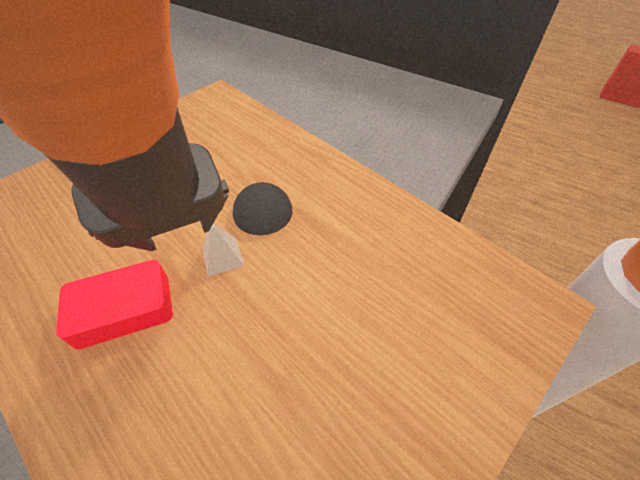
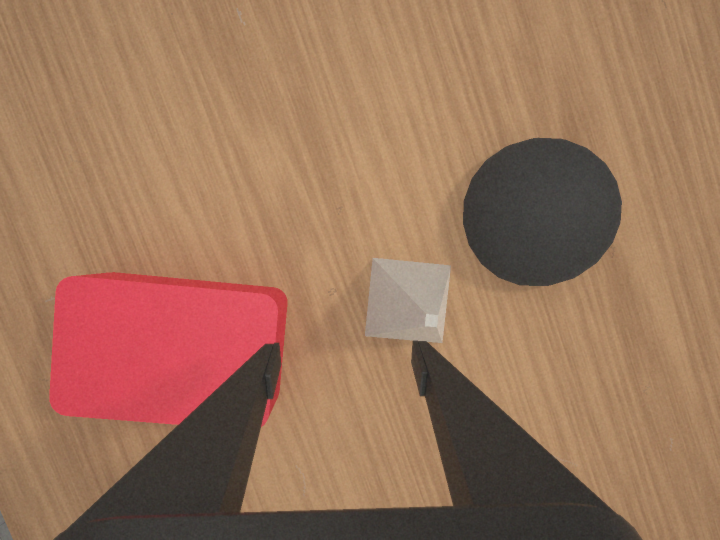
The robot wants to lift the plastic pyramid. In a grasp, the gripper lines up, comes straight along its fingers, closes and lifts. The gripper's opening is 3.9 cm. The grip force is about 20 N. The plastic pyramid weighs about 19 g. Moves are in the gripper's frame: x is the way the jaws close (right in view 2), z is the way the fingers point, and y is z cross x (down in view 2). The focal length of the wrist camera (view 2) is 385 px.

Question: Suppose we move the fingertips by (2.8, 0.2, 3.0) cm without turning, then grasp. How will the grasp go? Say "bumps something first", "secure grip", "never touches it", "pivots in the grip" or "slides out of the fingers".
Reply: secure grip

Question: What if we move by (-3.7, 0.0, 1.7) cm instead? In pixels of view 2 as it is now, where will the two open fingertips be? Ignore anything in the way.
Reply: (177, 325) and (295, 323)

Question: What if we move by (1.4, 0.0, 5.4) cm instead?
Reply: (333, 277) and (423, 276)

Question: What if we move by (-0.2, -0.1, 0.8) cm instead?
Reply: (279, 335) and (402, 333)

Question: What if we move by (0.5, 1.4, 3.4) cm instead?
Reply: (309, 332) and (408, 331)

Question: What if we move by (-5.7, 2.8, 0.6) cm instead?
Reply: (117, 414) and (235, 412)
